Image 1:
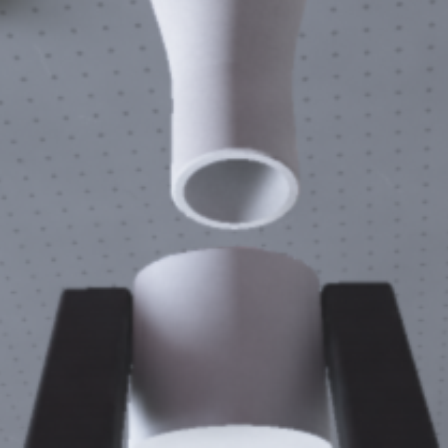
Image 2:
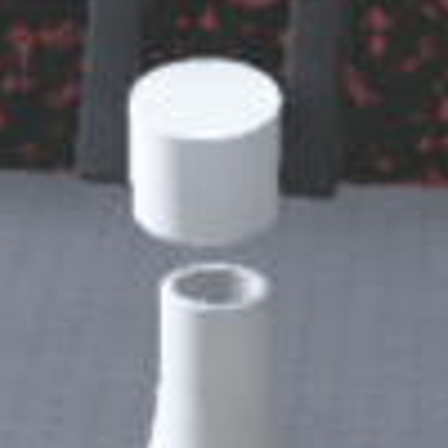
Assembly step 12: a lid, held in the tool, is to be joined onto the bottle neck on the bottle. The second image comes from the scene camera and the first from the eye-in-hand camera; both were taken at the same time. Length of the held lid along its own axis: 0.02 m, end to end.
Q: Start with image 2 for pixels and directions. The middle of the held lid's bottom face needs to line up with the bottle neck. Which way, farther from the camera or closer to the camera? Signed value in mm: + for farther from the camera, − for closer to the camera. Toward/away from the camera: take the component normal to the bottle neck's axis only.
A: -0.1
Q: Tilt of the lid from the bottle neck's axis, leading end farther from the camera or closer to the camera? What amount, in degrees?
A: 11° farther
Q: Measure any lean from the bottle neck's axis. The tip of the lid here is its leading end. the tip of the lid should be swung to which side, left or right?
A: left
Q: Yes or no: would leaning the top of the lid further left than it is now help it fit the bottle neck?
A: no
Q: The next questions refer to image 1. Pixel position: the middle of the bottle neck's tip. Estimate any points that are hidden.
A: (236, 192)
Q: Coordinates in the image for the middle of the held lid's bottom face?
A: (226, 283)
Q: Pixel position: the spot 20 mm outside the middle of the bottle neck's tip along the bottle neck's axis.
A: (240, 330)
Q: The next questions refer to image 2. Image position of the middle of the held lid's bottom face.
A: (207, 205)
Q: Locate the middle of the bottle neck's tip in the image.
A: (216, 285)
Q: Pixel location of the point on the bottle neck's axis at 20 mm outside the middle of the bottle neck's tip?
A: (217, 167)
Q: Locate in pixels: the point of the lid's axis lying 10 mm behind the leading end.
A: (206, 151)
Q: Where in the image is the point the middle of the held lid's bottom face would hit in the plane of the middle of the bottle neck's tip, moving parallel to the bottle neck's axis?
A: (206, 285)
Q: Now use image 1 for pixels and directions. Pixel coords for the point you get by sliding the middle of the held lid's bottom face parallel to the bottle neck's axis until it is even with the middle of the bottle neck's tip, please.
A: (224, 193)
